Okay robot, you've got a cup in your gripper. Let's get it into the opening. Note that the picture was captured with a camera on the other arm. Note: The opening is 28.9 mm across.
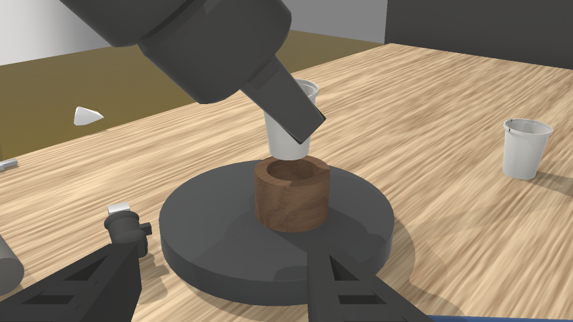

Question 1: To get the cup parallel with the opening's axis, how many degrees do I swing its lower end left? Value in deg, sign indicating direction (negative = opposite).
1
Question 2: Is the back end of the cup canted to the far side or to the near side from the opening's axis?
Near side
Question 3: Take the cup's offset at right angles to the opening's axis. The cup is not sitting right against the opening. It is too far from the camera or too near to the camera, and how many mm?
Too far from the camera, by 4.3 mm.
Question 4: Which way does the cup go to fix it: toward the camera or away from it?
Toward the camera, 4.3 mm.
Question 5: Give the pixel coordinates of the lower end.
(289, 150)
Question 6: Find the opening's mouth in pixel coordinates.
(292, 169)
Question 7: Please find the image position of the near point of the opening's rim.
(292, 180)
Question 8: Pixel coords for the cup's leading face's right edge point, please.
(308, 150)
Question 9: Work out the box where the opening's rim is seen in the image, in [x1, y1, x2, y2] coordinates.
[266, 158, 318, 180]
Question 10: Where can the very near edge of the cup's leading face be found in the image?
(288, 160)
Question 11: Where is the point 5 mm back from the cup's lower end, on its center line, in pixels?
(288, 142)
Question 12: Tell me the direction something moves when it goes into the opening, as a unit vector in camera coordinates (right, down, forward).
[0.00, 0.93, 0.38]
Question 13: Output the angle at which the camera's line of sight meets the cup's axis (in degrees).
63 degrees
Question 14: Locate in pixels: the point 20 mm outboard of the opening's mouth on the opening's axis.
(292, 135)
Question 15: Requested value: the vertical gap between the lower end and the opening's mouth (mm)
9.1 mm
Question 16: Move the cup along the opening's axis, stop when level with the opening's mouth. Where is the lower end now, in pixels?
(288, 165)
